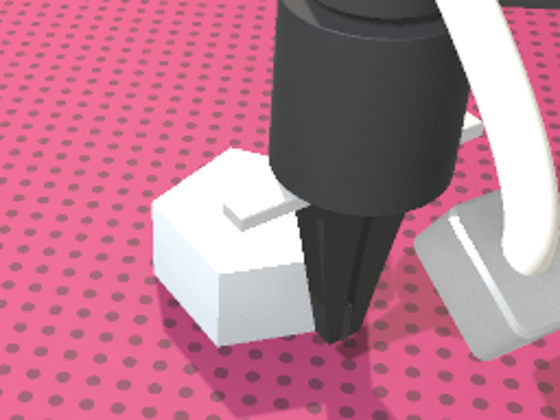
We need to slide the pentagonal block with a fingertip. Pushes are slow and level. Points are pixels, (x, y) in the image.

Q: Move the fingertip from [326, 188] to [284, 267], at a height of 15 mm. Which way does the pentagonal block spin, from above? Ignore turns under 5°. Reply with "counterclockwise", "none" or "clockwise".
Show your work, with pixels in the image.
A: In the image, it goes mostly down.
The center of mass is at [256, 244]. Projected to the push's height, it's at [256, 252].
The push's line passes right of the center of mass.
Pushing down, right of the center of mass, turns it clockwise.
Answer: clockwise
